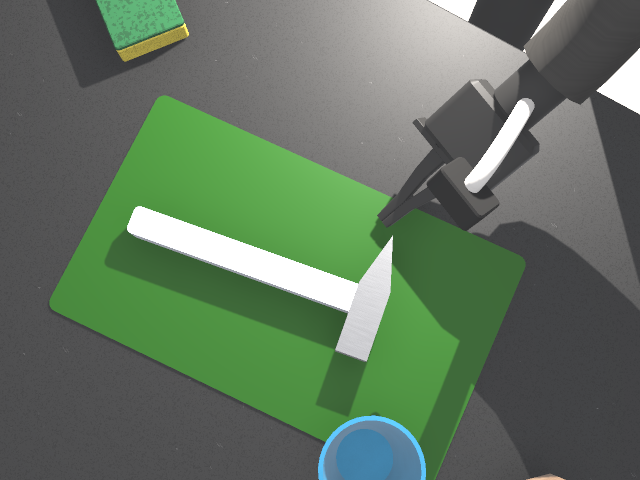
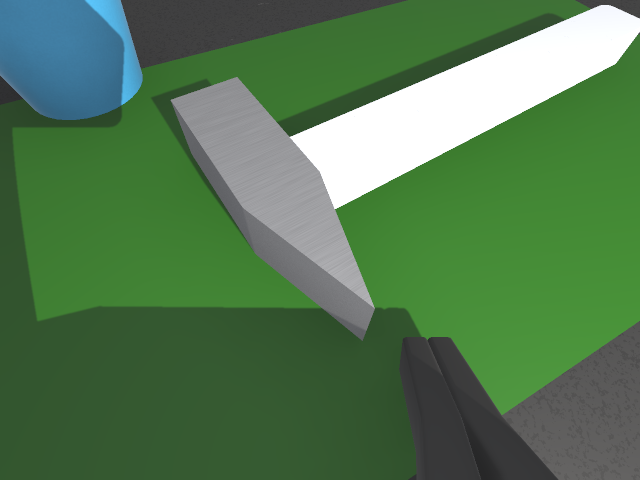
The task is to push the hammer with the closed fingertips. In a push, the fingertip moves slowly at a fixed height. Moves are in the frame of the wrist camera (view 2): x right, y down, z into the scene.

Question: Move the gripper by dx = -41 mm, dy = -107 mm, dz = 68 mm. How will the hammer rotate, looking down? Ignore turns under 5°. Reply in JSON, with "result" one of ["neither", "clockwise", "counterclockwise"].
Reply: {"result": "counterclockwise"}

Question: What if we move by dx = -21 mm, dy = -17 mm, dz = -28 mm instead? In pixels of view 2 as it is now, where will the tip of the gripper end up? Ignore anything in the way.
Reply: (367, 319)

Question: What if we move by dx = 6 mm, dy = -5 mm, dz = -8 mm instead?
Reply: (455, 347)

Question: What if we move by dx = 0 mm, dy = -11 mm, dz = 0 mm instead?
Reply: (425, 319)

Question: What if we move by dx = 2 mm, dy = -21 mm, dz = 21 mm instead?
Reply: (414, 278)
